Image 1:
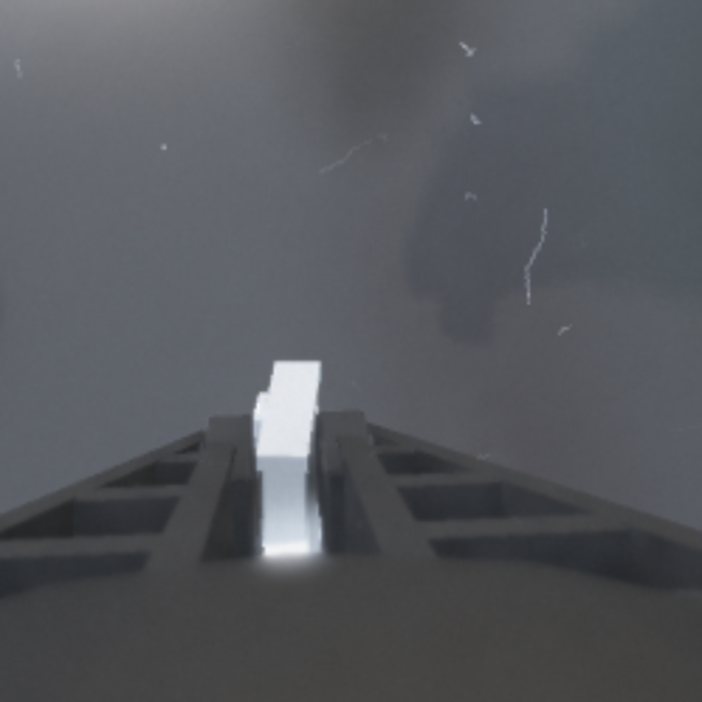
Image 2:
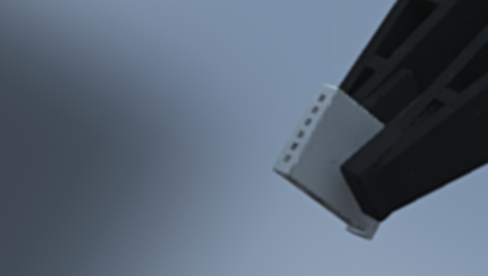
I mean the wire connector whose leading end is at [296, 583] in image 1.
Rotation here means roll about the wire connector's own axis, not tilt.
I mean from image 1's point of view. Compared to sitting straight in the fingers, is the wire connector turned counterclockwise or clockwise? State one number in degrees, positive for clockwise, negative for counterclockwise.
7

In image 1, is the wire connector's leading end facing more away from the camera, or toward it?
away
